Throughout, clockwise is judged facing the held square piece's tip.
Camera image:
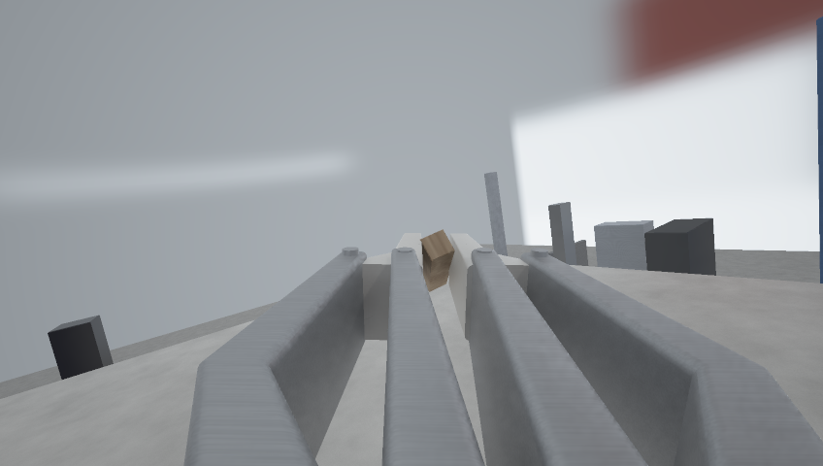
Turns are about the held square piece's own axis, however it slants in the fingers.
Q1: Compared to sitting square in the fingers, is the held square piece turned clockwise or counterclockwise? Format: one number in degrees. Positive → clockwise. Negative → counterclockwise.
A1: 26
